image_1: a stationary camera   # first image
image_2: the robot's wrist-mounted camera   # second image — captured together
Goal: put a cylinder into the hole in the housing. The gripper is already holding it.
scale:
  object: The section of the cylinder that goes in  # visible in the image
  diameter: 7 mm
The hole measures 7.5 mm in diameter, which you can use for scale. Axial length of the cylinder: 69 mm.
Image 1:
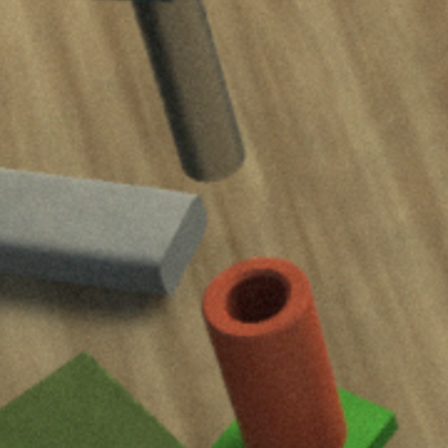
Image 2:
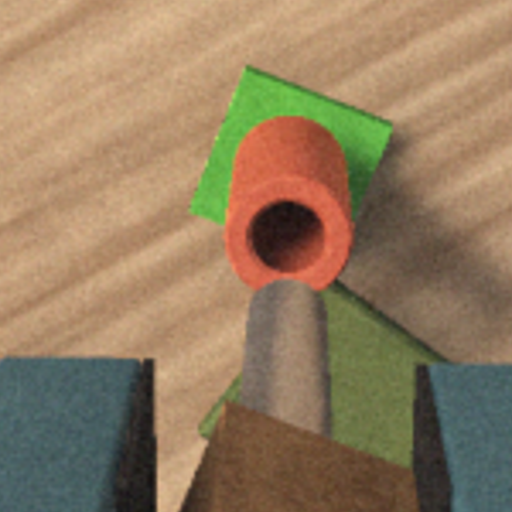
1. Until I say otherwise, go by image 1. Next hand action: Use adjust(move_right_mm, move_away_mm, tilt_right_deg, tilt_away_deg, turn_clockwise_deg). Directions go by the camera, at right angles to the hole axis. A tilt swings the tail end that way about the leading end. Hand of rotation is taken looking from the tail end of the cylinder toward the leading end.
adjust(0.2, -0.1, 0, 0, 0)
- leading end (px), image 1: (213, 159)
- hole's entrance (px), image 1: (255, 296)
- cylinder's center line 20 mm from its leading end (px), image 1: (173, 23)
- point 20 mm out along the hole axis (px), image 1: (220, 178)
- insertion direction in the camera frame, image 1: [0.07, 0.74, 0.67]
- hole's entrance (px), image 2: (288, 239)
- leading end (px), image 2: (287, 316)
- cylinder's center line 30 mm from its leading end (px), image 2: (285, 454)
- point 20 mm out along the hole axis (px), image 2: (287, 303)
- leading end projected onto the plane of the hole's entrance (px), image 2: (288, 241)
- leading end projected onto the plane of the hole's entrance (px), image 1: (253, 295)
